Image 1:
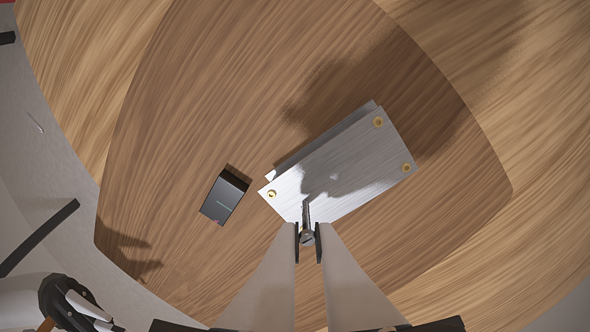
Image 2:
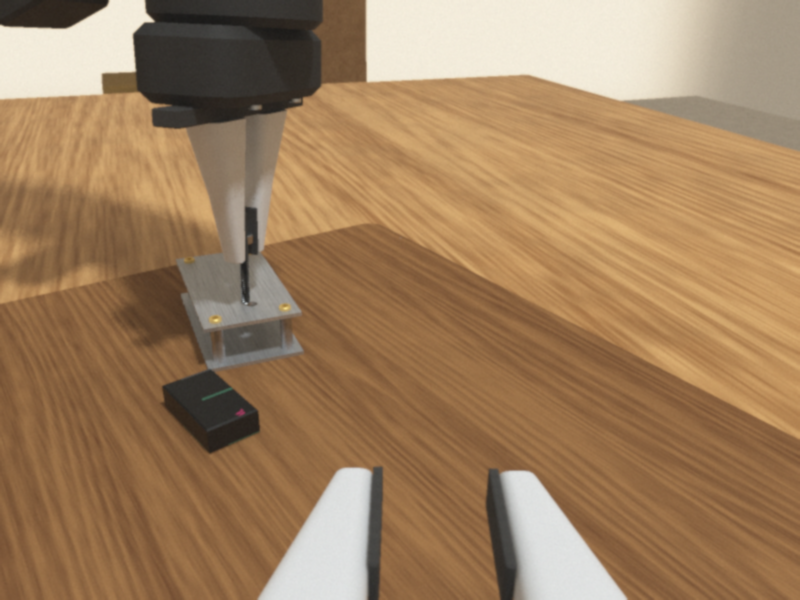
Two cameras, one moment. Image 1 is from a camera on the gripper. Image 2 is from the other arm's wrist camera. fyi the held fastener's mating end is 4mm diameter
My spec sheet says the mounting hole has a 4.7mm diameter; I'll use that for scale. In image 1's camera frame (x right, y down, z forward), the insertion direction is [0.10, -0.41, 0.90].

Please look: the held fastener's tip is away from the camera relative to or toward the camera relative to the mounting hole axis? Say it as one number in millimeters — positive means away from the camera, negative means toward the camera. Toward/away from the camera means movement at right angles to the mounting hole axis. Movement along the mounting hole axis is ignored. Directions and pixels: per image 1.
-2.8

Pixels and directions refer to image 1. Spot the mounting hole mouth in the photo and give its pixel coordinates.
(305,206)

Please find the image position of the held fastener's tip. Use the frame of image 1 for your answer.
(305,202)

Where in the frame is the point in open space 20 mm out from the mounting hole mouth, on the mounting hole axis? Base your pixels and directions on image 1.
(302,230)

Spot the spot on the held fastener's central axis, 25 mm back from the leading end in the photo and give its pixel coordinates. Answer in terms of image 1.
(307,233)

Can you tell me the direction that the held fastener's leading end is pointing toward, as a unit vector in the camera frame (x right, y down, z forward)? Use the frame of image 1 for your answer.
[0.00, -0.42, 0.91]

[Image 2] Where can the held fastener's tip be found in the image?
(245,302)

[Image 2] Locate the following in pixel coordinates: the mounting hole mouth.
(251,304)

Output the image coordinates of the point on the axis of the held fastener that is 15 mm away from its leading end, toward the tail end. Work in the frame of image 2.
(244,268)

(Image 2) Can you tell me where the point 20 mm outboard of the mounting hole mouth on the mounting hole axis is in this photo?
(247,259)

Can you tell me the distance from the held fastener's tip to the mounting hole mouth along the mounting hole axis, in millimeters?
0.3 mm

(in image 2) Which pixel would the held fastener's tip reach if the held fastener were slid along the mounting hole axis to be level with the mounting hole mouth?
(245,303)

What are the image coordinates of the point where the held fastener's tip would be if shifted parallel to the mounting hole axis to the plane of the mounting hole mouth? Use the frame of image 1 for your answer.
(305,202)
